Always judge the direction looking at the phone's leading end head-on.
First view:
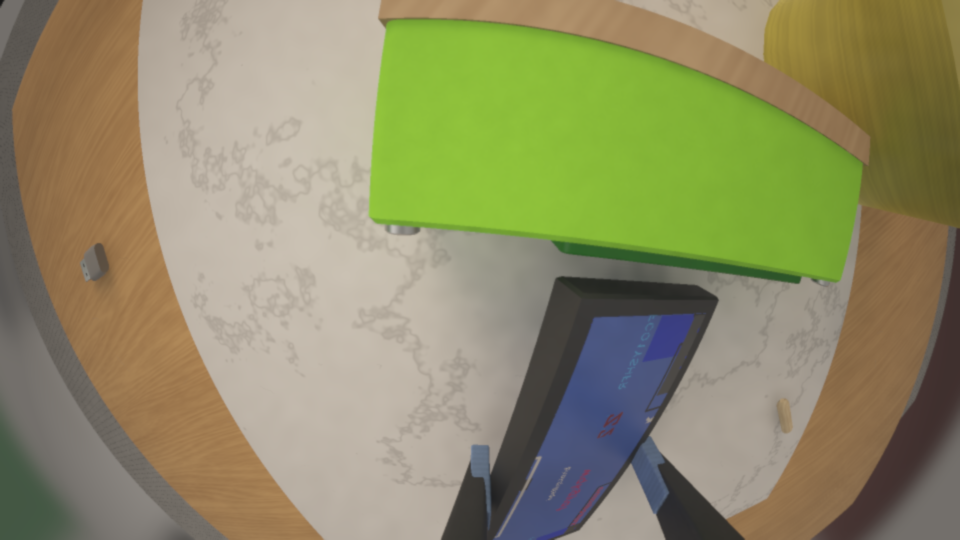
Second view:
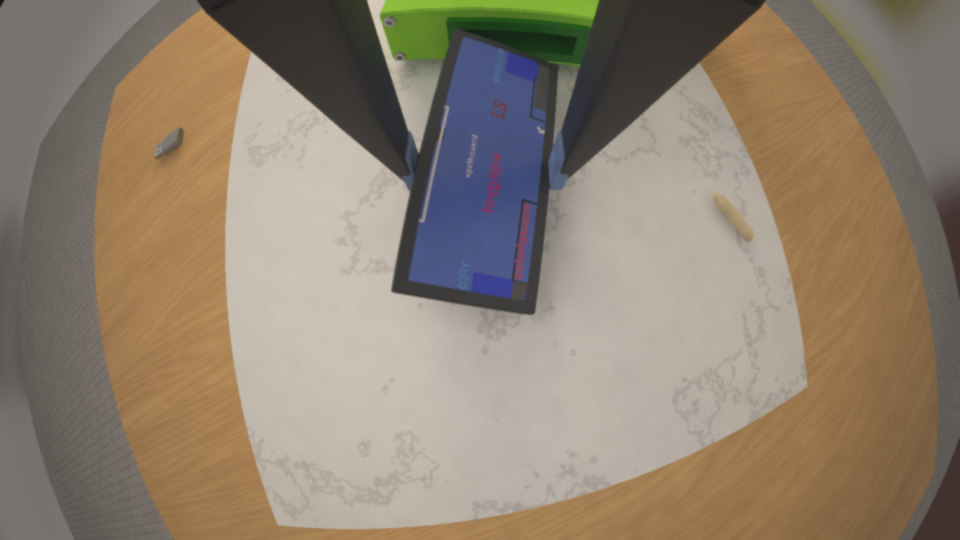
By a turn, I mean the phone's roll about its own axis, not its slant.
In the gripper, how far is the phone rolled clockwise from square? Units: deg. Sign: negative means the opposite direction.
-19.8

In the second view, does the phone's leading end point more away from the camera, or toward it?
away
